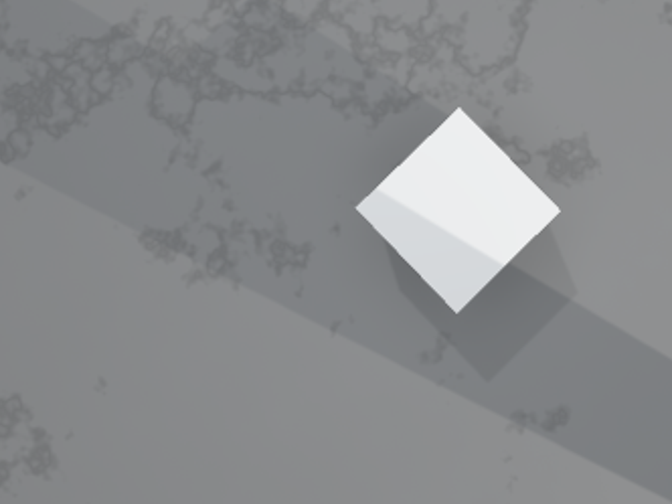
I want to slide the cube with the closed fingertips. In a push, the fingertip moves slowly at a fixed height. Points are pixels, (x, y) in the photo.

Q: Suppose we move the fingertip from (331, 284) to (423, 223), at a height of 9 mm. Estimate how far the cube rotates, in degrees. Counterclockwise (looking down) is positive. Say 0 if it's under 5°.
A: 0
